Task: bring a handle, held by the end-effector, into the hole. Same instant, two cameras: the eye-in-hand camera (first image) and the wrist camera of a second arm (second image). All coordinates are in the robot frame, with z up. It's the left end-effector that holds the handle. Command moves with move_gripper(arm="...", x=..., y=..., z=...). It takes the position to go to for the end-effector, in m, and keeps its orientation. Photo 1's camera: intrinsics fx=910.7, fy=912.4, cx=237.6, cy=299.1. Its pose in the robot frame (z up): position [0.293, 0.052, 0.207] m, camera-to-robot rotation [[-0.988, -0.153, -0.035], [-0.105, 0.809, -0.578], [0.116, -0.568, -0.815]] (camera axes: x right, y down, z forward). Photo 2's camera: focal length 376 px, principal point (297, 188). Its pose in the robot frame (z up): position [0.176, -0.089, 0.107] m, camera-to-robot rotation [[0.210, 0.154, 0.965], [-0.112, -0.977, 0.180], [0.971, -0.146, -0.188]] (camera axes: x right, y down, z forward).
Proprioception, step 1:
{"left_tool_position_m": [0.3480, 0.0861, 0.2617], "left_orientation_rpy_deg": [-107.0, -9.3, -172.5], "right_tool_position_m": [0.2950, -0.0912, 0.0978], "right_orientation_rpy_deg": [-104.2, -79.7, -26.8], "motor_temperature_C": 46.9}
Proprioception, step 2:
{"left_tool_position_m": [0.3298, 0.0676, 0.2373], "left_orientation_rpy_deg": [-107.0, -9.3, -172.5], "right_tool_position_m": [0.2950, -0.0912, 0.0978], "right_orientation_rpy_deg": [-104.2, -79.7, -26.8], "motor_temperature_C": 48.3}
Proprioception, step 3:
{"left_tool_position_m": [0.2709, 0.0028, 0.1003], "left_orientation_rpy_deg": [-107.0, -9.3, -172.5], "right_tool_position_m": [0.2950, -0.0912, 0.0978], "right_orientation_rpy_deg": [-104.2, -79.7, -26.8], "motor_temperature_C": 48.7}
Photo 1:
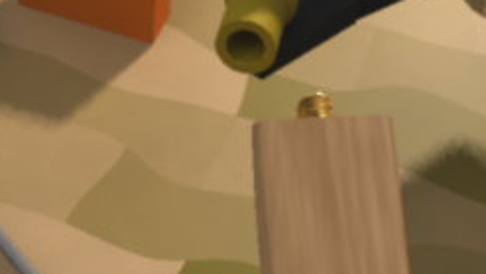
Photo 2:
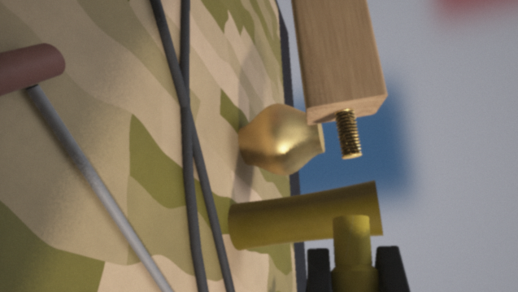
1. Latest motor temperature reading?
48.7 C

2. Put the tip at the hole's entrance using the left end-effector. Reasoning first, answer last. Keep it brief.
Now at [0.2709, 0.0028, 0.1003]
Move by [0.0127, -0.0159, -0.0036]
x: 0.2709 + 0.0127 = 0.2836
y: 0.0028 - 0.0159 = -0.0131
z: 0.1003 - 0.0036 = 0.0967
Final answer: move_gripper(arm="left", x=0.2836, y=-0.0131, z=0.0967)

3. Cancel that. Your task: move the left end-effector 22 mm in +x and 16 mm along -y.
move_gripper(arm="left", x=0.2929, y=-0.0132, z=0.1003)
